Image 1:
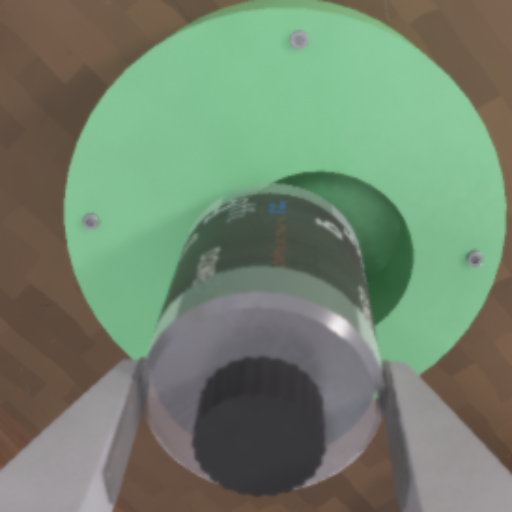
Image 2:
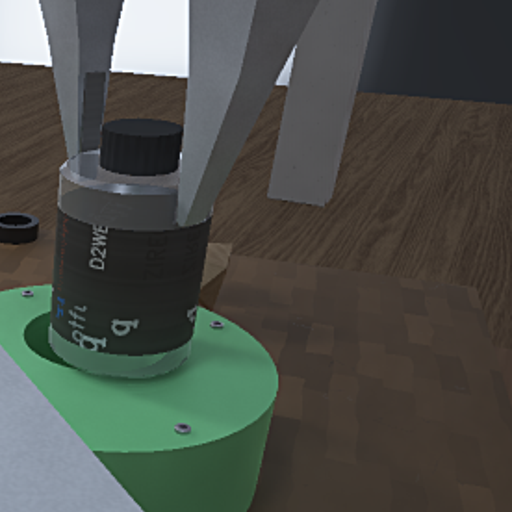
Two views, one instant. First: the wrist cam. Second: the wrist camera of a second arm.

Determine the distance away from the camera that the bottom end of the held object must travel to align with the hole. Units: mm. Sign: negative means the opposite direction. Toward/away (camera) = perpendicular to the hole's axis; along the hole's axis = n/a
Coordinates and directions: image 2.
9.7
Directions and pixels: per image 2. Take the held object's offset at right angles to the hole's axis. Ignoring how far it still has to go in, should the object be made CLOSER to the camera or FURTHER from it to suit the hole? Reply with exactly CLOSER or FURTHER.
FURTHER
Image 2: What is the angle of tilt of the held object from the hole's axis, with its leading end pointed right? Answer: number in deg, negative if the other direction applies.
0
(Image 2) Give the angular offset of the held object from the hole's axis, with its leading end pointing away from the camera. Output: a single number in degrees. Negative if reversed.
0
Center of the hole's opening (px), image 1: [319, 261]
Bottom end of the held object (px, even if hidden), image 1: [272, 265]
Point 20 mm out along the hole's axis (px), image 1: [321, 295]
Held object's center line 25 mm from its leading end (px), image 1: [268, 309]
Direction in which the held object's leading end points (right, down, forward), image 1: [0.01, -0.57, 0.82]
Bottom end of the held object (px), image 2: [117, 347]
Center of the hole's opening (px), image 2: [95, 337]
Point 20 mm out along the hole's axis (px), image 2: [100, 286]
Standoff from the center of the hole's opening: 1.7 mm
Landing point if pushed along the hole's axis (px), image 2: [117, 351]
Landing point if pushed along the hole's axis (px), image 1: [272, 262]
